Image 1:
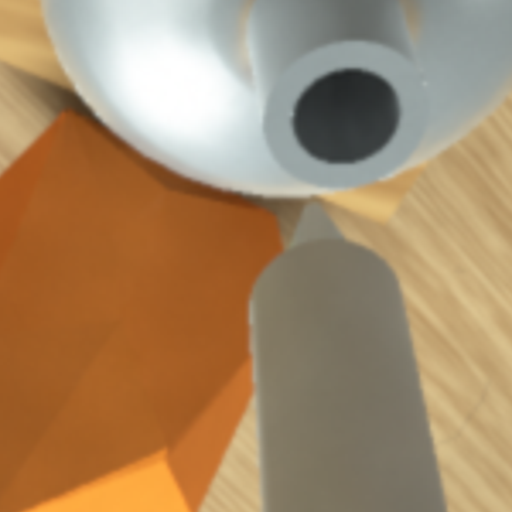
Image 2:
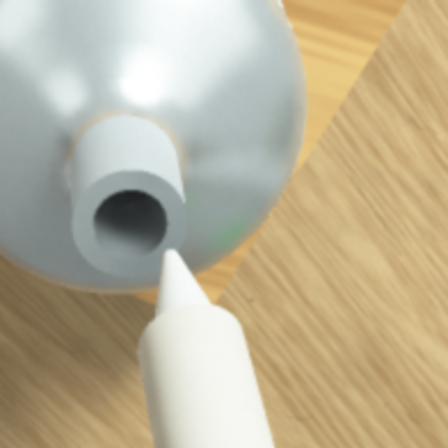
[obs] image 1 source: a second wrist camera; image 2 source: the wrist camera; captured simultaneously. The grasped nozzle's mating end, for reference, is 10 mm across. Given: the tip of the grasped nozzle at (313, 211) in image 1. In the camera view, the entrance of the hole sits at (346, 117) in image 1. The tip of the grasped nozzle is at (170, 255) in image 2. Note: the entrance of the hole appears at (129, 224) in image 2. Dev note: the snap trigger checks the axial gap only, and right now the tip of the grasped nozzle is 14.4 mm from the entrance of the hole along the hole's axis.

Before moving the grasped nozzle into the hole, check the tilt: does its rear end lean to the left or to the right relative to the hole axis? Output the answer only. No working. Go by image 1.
Left

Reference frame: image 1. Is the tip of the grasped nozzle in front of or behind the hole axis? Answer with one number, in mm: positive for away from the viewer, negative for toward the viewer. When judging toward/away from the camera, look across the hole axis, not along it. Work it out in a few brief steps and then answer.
Image 1: tip at (313, 211), hole at (346, 117)
Image 2: tip at (170, 255), hole at (129, 224)
Let g be the gap along the axis, d the offset away from image 1's camera, and s the offset to the right in image 1
s ≈ -5.4 mm
In image 1 it looks 8.1 mm out along the axis: 0.51 g + 0.86 d + 0.02 s = 8.1
In image 2 it looks 4.8 mm out along the axis: 0.45 g - 0.88 d + 0.14 s = 4.8
Solving: g = 14.4 mm, d = 1.0 mm
Answer: +1.0

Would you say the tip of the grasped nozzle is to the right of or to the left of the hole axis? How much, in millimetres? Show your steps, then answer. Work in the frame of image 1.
Tip at (313, 211), hole at (346, 117)
Gap along the axis ≈ 14.4 mm
Pushed straight in, it lands at (298, 138)
Its miss has a component of 51.7 px to the left
Scale that way ≈ 9.65 px/mm
Offset = 51.7 / 9.65 = 5.4 mm
Answer: Left, 5.4 mm

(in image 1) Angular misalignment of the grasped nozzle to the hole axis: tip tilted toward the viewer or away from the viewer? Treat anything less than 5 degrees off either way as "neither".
Away
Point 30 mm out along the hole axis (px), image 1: (387, 281)
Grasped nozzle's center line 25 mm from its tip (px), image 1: (329, 334)
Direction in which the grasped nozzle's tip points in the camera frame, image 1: [0.04, -0.56, 0.83]
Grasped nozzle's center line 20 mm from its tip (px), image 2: (190, 346)
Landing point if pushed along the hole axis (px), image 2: (163, 209)

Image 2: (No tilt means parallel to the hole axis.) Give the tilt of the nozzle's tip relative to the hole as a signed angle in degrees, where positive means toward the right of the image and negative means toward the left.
-2°

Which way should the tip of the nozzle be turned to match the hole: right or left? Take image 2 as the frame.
Right
